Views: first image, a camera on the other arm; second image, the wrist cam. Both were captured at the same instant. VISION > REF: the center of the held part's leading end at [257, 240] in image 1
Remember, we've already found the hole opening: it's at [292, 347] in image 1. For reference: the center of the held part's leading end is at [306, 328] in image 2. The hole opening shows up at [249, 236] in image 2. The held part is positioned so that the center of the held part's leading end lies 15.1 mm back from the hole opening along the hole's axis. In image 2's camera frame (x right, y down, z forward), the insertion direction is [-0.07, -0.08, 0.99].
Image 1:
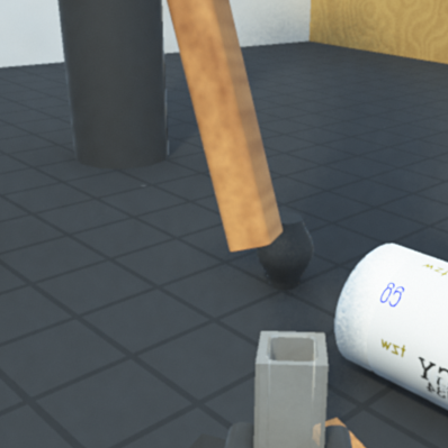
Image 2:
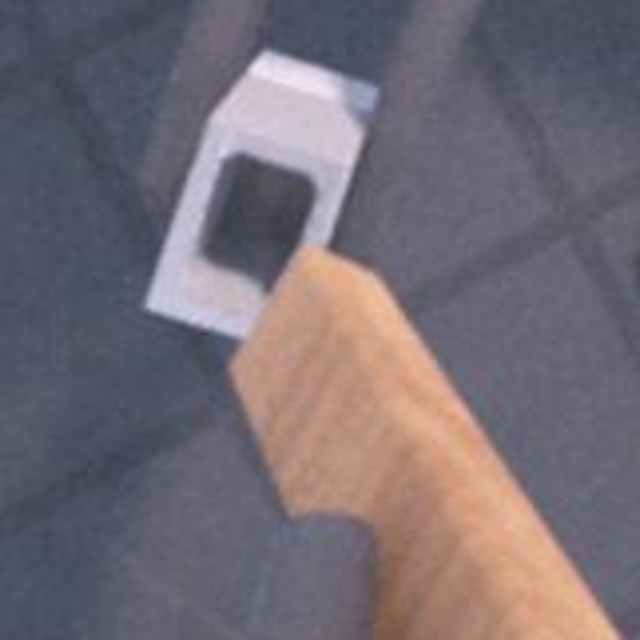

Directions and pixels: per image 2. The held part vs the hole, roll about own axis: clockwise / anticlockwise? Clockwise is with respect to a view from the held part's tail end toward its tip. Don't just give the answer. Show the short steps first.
Across its tip, its midline runs from [267, 396] to [346, 260]
Matched to the hole, that would run from [281, 401] to [332, 255]
So it's rolled about 11° clockwise
So: Clockwise
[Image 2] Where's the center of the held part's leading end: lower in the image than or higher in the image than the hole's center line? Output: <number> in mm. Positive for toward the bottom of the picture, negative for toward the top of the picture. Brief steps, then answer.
Tip at [306, 328], hole at [249, 236]
Gap along the axis ≈ 15.1 mm
Pushed straight in, it lands at [324, 273]
Its miss has a component of 38.2 px toward the bottom of the picture
Scale that way ≈ 15.26 px/mm
Offset = 38.2 / 15.26 = 2.5 mm
So: 2.5
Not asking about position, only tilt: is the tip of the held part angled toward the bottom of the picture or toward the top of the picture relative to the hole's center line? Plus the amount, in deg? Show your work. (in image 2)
Tip at [306, 328]
30 mm back along its center line: [413, 528]
If it were straight, that would be at [256, 483]
The difference has a component of 55.2 px toward the bottom of the picture
At about 21.33 px/mm, that's 55.2 / 21.33 = 2.6 mm
Its tail end leans asin(2.6 / 30) = 5° that way, so its tip points toward the top of the picture
So: Up, 5°
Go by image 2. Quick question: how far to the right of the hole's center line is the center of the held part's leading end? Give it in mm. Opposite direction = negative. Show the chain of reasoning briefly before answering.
Tip at [306, 328], hole at [249, 236]
Gap along the axis ≈ 15.1 mm
Pushed straight in, it lands at [324, 273]
Its miss has a component of 74.8 px to the right
Scale that way ≈ 15.69 px/mm
Offset = 74.8 / 15.69 = 4.8 mm
So: 4.8
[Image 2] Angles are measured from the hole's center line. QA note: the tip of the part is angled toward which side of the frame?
Left
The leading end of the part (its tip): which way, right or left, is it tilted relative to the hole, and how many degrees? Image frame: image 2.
Left, 14°
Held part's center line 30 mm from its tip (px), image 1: [202, 14]
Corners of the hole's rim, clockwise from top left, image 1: [270, 334], [314, 336], [316, 361], [267, 359]
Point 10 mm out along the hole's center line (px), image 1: [294, 279]
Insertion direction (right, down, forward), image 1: [-0.04, 0.97, 0.24]
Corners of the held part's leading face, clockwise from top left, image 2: [302, 239], [388, 281], [310, 416], [223, 376]
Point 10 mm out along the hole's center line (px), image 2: [232, 269]
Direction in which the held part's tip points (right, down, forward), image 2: [-0.30, -0.17, 0.94]
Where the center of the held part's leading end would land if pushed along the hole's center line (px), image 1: [255, 344]
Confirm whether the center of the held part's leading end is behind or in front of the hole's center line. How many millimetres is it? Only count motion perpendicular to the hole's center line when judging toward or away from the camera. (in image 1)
Behind, 0.9 mm
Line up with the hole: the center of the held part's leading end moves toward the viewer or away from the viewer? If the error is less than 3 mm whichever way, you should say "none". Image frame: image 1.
none
